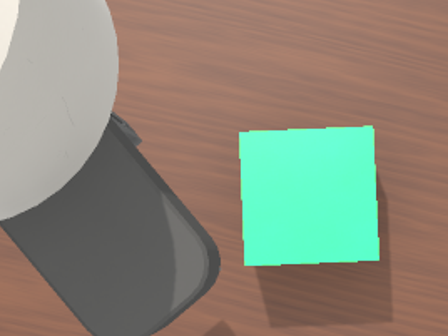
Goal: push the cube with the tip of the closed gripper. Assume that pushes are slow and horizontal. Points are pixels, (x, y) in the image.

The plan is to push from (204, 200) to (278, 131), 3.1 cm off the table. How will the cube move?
It slides, and turns clockwise by about 30° (seen from above).
